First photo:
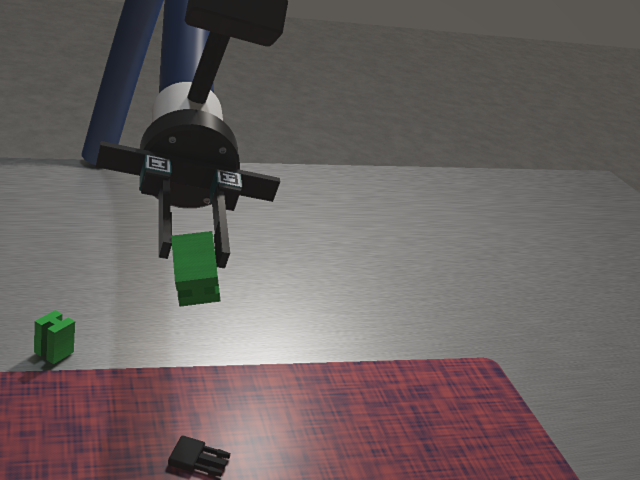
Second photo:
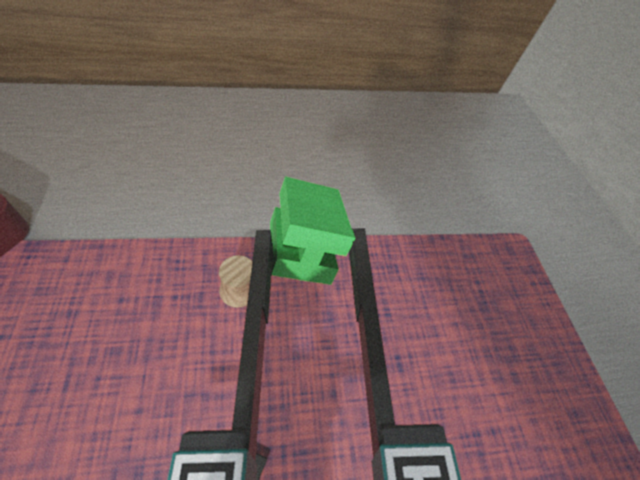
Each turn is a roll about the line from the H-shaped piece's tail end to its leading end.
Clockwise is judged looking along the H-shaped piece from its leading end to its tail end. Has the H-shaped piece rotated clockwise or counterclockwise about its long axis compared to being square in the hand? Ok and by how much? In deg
19 deg counterclockwise
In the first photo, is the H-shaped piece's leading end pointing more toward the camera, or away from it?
Toward
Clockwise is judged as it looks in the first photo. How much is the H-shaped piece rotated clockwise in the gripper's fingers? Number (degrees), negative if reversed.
-19
